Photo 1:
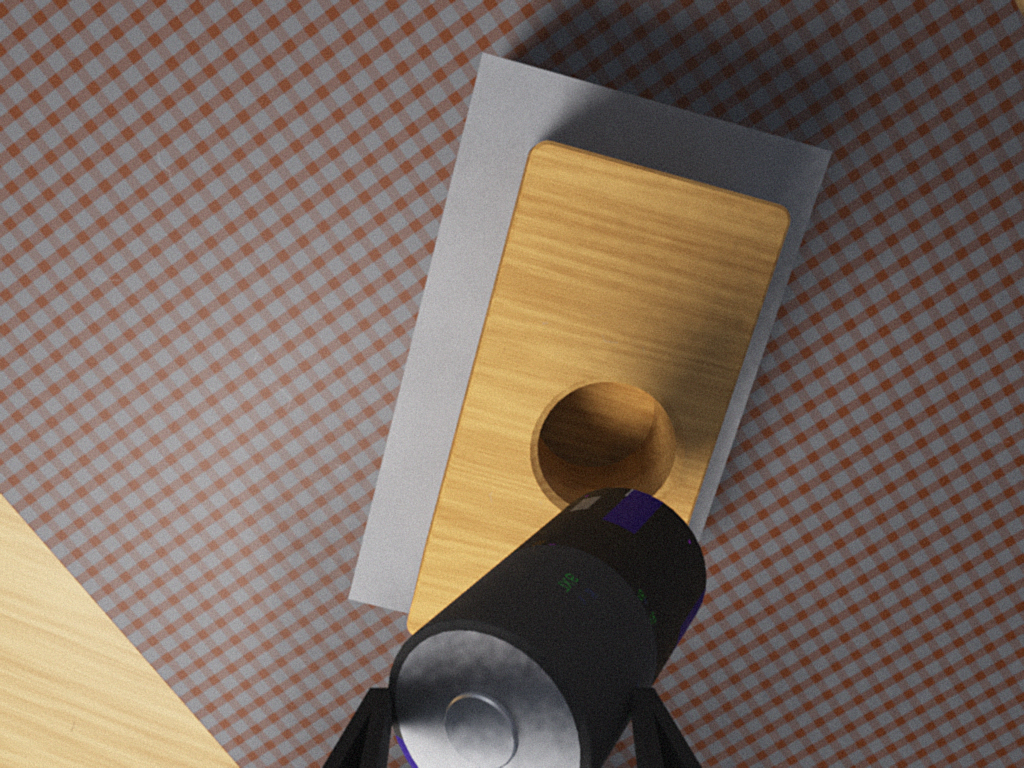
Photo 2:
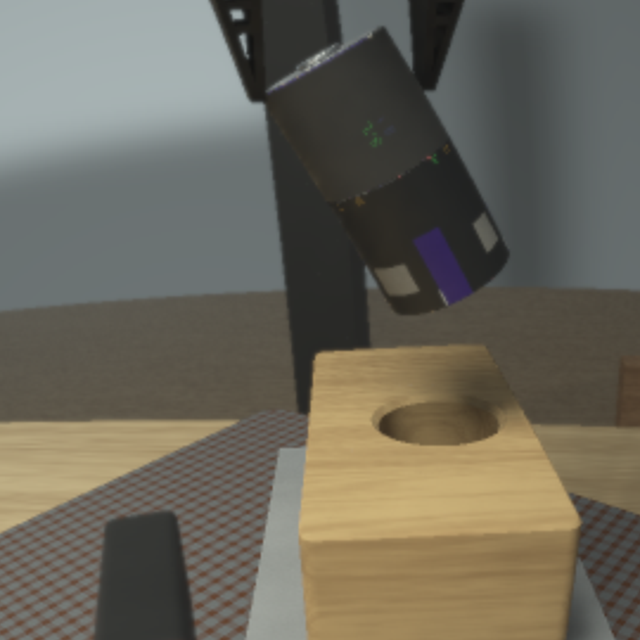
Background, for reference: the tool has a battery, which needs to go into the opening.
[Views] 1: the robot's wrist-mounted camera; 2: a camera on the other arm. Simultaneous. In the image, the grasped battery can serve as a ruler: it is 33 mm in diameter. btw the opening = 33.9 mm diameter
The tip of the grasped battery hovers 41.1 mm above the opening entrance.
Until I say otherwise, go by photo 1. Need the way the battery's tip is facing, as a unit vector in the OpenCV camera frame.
[0.44, -0.21, 0.87]
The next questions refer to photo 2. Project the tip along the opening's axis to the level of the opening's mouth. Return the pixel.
(452, 432)
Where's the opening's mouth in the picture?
(438, 417)
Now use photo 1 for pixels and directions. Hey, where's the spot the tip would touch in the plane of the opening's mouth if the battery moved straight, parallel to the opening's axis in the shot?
(605, 492)
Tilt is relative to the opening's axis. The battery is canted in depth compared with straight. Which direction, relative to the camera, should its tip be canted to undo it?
Toward the camera
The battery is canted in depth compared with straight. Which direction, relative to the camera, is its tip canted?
Away from the camera
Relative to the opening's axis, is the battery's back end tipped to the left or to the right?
Left
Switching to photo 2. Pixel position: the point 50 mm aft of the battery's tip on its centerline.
(346, 100)
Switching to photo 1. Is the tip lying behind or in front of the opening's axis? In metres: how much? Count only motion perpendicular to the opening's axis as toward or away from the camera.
Behind, 0.0100 m
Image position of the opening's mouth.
(607, 451)
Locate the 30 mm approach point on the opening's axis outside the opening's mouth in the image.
(622, 495)
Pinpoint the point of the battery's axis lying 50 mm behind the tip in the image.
(517, 689)
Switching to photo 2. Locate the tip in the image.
(449, 278)
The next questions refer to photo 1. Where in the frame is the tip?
(626, 565)
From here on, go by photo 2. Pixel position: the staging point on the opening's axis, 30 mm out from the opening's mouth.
(436, 311)
